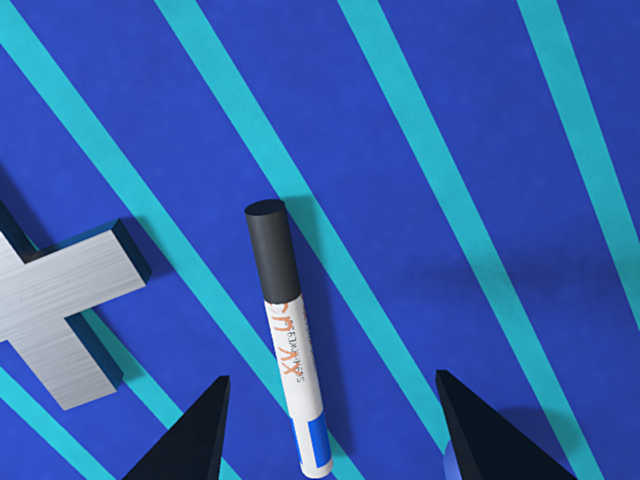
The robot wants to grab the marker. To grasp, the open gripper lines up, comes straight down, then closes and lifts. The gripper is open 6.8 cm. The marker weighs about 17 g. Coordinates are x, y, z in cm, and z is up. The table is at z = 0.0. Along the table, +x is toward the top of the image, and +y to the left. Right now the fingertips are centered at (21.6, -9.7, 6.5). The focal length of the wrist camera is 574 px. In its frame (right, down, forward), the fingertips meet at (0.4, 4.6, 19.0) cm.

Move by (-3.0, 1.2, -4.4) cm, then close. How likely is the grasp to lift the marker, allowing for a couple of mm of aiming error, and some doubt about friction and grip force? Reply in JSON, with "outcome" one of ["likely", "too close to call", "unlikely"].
{"outcome": "unlikely"}

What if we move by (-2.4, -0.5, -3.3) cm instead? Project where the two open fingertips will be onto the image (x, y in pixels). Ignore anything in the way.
(255, 373) and (424, 368)

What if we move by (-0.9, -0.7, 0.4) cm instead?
(252, 409) and (458, 403)
